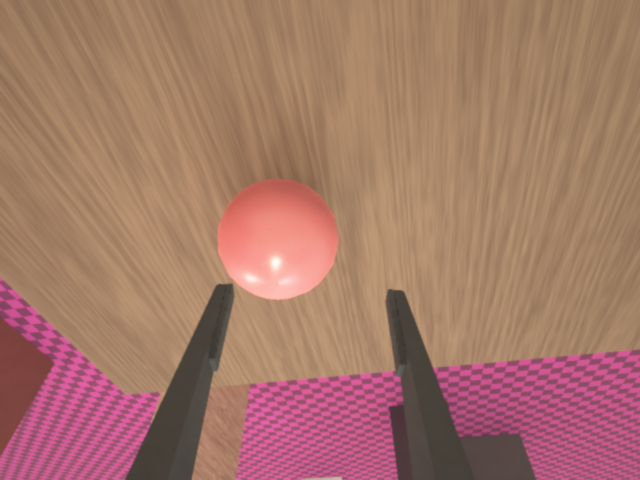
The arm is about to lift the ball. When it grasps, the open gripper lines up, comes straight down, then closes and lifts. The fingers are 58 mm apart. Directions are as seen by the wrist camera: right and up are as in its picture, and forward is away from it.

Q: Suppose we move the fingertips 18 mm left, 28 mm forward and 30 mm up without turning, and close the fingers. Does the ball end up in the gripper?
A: No

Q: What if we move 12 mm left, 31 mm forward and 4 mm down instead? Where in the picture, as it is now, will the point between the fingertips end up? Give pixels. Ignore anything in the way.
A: [286, 291]

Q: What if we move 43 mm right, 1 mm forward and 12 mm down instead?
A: [423, 324]
